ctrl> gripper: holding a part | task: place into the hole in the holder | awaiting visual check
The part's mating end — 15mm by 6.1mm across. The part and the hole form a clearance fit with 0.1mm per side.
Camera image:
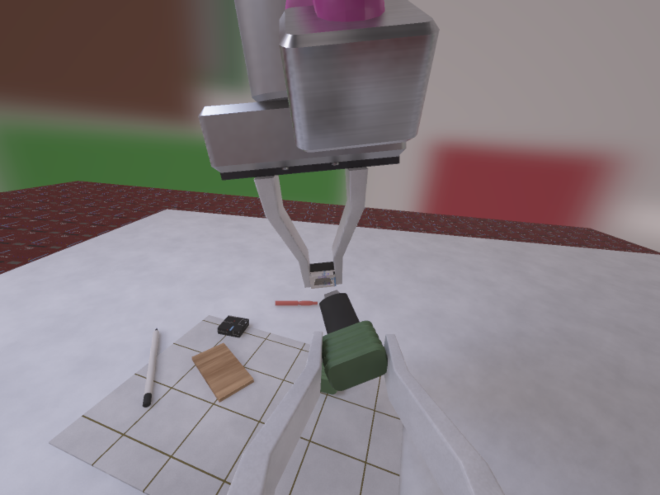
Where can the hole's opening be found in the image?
[322, 281]
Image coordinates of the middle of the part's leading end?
[331, 294]
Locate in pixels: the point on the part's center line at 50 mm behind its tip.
[347, 339]
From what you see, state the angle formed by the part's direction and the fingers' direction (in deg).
12.4°
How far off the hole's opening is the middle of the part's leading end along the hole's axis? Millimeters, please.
12.2 mm
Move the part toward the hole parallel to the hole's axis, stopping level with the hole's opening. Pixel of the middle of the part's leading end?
[330, 286]
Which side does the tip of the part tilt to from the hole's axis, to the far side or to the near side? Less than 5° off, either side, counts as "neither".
neither
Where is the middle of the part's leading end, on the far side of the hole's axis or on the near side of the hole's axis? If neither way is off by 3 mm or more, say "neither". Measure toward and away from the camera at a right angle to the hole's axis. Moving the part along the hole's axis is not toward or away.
Far side
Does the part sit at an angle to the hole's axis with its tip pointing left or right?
Left
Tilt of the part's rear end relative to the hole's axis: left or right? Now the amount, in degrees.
Right, 7.8°
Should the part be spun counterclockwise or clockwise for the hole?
Clockwise
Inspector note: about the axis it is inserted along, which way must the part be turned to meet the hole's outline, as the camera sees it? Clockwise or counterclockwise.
clockwise
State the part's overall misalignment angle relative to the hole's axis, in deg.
7.9°
